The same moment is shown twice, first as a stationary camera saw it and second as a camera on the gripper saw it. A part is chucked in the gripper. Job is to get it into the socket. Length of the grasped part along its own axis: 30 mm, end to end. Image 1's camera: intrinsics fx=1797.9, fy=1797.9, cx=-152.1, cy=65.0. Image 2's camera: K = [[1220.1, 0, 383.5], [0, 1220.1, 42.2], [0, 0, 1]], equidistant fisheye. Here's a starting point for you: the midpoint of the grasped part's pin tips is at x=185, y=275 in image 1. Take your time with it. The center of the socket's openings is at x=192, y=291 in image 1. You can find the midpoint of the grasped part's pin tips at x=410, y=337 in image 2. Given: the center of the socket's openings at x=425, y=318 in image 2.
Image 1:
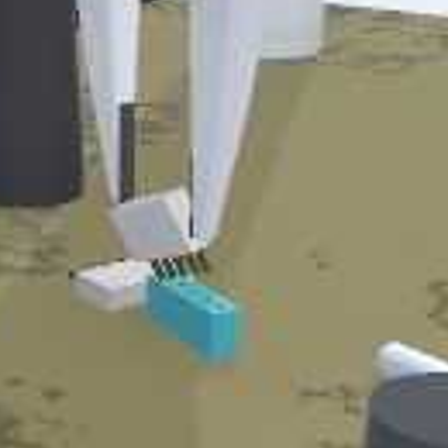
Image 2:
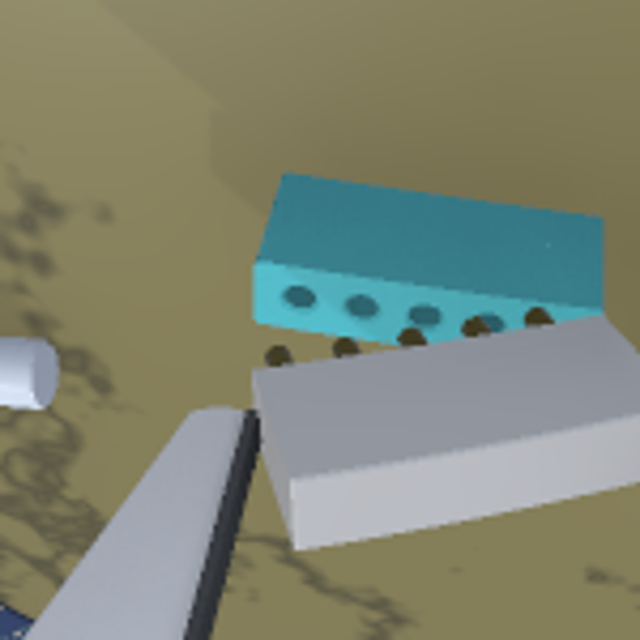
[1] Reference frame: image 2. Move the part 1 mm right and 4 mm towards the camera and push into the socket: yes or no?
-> No. That move goes the wrong way. Swing the part's rear end 21° left and 21° away from the camera, pivoting on its leading end. Turn it 4° clockwise, as seen from its rear end. Move the part 1 mm right and 4 mm away from the camera. Then push it straight in.
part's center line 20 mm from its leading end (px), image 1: x=158, y=225
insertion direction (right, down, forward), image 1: [0.03, 0.97, 0.24]
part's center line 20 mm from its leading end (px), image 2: x=464, y=427
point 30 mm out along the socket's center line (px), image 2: x=393, y=516
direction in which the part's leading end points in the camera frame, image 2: [-0.27, -0.26, 0.93]
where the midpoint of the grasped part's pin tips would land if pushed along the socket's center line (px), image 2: x=417, y=295
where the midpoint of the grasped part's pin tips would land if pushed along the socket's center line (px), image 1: x=184, y=294
